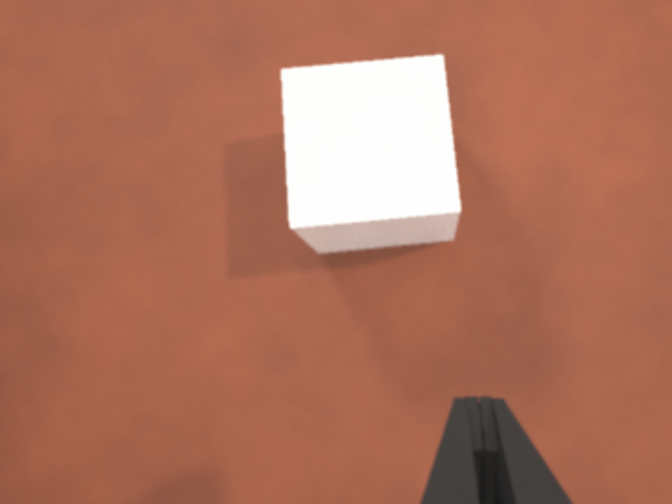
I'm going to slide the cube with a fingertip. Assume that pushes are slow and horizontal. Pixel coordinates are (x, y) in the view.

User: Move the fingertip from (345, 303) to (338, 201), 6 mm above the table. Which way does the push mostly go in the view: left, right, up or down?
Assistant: up

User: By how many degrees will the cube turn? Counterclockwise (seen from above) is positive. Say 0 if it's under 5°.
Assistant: -24
